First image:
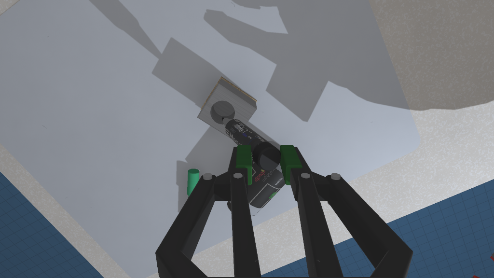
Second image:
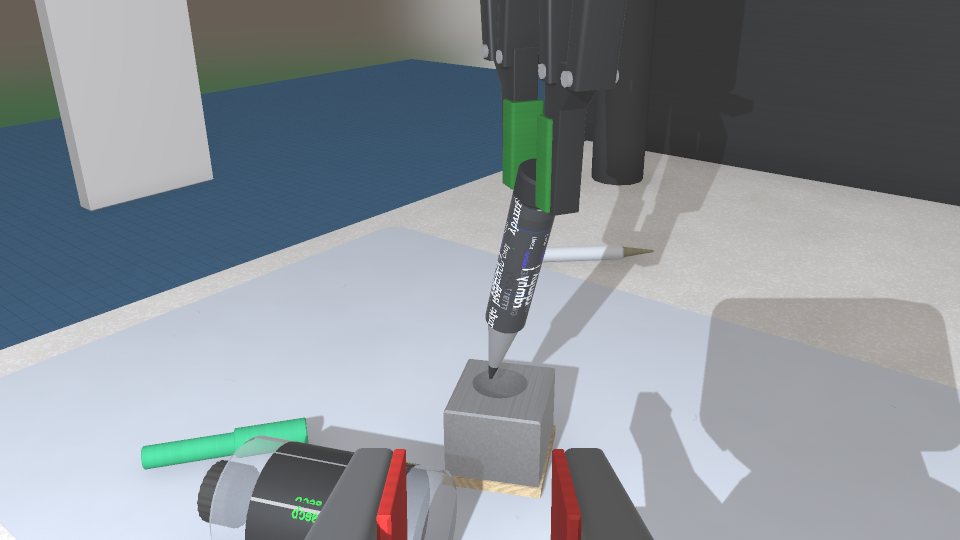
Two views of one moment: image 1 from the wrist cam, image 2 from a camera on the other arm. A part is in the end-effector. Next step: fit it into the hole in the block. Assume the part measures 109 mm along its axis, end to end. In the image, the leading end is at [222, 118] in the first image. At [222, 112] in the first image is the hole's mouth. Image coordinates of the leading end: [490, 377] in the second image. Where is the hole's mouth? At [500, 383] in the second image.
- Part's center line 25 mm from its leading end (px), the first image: [230, 124]
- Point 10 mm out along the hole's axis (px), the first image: [221, 115]
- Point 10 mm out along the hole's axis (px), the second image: [500, 363]
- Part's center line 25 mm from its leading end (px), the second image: [500, 338]
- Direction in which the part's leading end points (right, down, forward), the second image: [-0.15, 0.74, 0.65]
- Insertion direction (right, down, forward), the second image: [0.01, 0.92, 0.39]
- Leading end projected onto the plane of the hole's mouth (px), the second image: [490, 385]
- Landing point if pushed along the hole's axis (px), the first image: [222, 117]
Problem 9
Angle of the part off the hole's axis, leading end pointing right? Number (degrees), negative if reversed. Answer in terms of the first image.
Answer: -19
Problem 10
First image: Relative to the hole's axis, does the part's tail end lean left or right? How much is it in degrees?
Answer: 19 deg right
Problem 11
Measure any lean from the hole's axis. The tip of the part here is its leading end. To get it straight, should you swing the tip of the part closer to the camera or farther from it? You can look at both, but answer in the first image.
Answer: closer
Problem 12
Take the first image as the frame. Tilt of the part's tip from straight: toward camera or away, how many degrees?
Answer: Away, 8°
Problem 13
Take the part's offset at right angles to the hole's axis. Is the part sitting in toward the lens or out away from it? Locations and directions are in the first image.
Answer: out
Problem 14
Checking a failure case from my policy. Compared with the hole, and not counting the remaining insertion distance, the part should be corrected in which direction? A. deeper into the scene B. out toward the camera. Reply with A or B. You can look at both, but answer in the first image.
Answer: B
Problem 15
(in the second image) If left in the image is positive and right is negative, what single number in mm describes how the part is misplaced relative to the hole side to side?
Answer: +4.0 mm
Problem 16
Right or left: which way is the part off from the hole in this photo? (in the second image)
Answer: It's off to the left.
